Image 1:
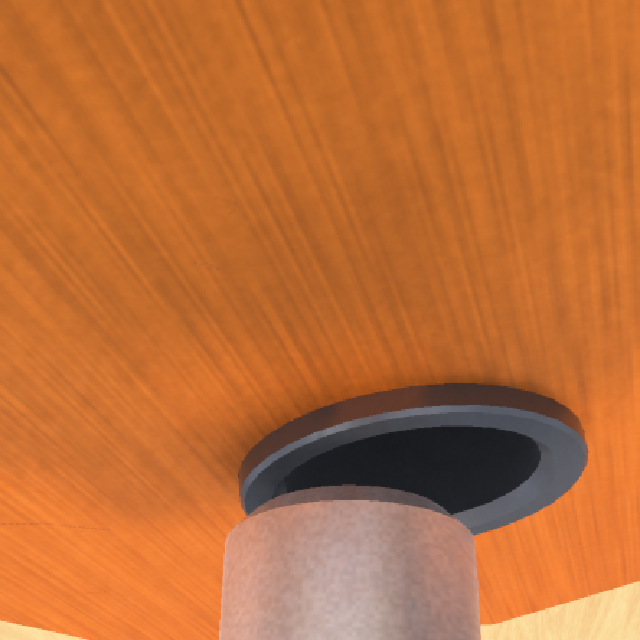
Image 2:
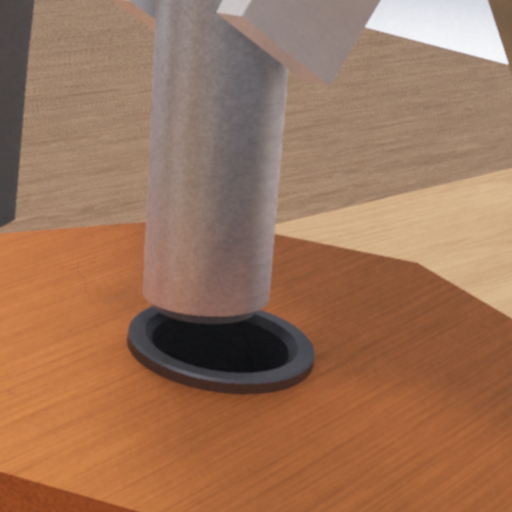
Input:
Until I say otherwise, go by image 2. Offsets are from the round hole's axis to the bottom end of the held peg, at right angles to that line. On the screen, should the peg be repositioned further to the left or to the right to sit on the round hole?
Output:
It should be repositioned further to the right.

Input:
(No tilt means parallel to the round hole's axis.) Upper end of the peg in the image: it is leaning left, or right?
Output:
left

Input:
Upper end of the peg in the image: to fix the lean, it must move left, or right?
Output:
right

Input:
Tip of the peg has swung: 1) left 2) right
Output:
2

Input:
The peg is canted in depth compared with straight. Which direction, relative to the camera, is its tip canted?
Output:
Toward the camera

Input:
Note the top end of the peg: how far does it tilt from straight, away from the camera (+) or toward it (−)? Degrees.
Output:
5°

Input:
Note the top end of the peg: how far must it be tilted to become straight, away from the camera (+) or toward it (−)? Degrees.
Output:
-5°

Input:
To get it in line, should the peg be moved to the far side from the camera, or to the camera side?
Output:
To the camera side, 5 mm.
